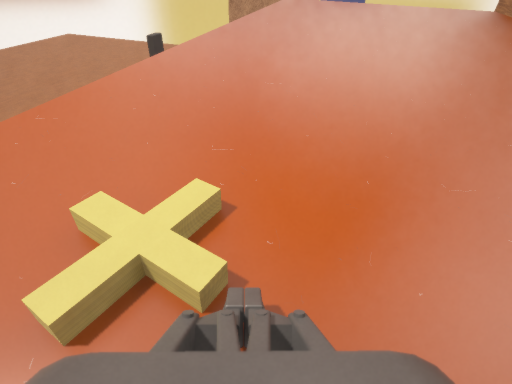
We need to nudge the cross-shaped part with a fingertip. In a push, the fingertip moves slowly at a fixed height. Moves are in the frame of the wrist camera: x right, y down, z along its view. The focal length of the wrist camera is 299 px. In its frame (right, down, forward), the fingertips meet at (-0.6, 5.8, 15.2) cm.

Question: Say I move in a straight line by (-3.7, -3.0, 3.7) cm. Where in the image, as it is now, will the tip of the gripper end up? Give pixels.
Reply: (188, 236)

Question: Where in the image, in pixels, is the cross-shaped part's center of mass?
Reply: (144, 243)

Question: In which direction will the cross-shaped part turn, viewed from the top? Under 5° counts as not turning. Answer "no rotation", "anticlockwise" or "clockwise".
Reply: anticlockwise
